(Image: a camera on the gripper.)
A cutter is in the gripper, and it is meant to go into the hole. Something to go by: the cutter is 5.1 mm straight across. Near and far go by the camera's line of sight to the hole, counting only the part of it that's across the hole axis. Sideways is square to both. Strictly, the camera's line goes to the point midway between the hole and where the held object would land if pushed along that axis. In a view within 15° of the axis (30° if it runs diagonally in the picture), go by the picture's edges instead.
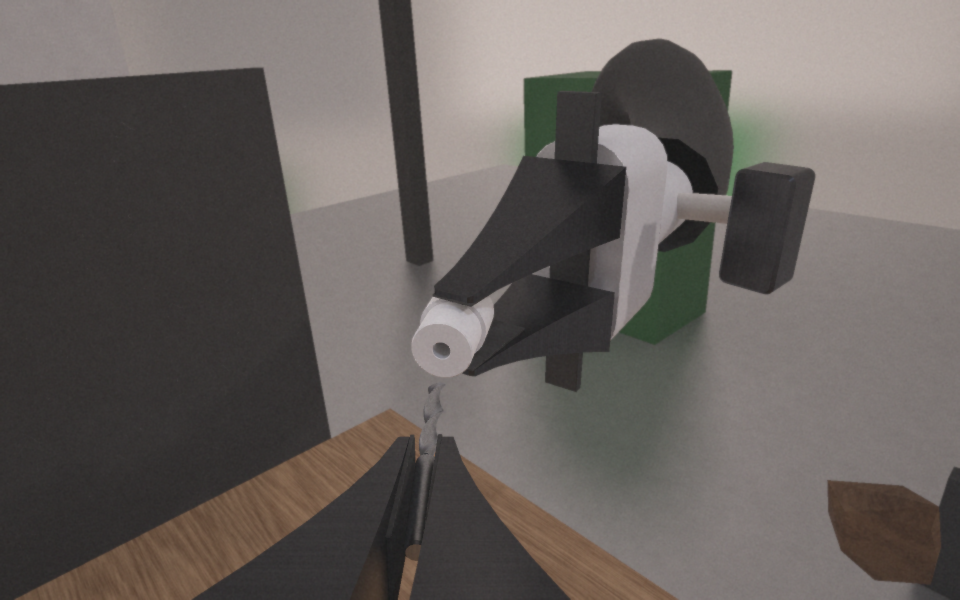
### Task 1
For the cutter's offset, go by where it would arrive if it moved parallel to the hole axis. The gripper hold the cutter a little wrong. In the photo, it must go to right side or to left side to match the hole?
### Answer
Left side
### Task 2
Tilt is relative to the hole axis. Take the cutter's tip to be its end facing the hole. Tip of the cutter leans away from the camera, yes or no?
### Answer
Yes
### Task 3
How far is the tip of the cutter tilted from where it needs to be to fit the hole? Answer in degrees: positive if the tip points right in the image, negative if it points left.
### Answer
-9.8°
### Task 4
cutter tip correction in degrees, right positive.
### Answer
9.8
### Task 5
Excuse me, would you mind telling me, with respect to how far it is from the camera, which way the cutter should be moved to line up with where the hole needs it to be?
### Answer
Farther from the camera
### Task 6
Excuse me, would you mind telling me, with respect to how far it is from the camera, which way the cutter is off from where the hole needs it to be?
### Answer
Too near the camera
